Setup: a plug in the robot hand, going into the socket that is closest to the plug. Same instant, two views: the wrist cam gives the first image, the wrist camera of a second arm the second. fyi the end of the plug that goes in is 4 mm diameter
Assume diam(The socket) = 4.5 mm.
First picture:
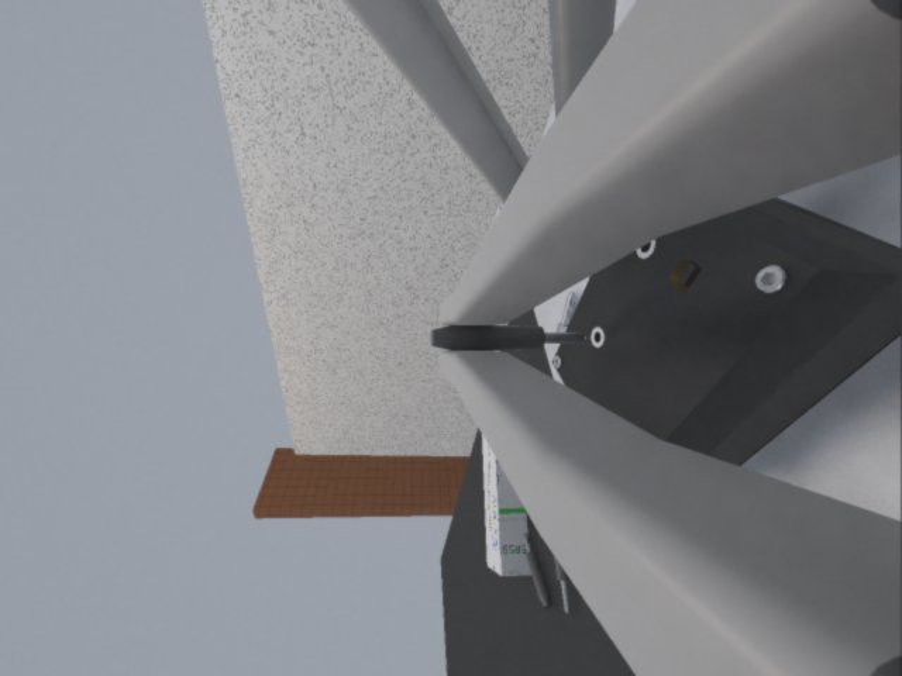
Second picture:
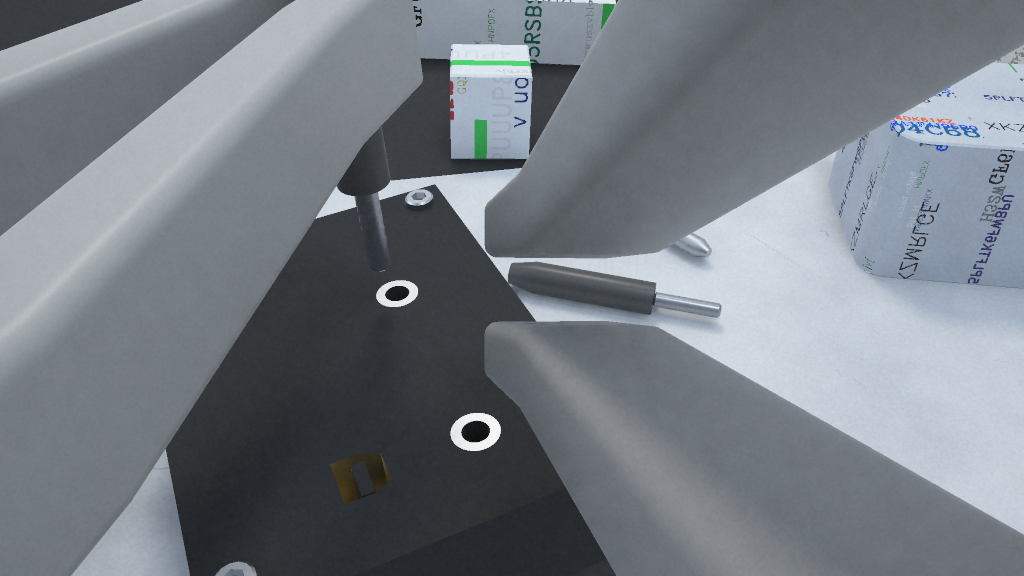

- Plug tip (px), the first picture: (583, 337)
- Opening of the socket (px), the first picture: (597, 337)
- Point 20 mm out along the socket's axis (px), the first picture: (551, 337)
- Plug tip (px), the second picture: (380, 267)
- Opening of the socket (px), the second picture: (397, 293)
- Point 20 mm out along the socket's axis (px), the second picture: (380, 204)
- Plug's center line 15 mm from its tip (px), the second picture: (366, 196)
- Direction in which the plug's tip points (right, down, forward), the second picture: [0.06, 0.77, 0.63]
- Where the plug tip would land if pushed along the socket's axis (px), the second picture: (387, 302)
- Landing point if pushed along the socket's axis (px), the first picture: (602, 337)
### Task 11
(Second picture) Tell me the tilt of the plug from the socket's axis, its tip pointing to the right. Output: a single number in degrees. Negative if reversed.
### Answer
0
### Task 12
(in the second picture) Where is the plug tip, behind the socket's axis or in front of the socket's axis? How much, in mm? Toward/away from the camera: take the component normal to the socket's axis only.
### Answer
2.1 mm in front
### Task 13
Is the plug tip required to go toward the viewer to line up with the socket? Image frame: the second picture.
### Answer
No
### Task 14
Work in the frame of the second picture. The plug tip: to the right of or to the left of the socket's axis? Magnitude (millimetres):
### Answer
2.1 mm left
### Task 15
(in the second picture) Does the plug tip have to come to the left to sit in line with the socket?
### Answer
No
